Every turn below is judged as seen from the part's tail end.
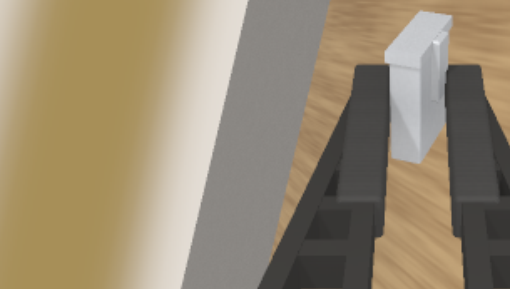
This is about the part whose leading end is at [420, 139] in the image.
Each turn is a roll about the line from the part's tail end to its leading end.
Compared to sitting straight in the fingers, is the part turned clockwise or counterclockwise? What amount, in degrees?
Clockwise, 20°
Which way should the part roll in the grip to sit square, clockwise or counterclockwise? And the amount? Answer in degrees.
Counterclockwise, 20°
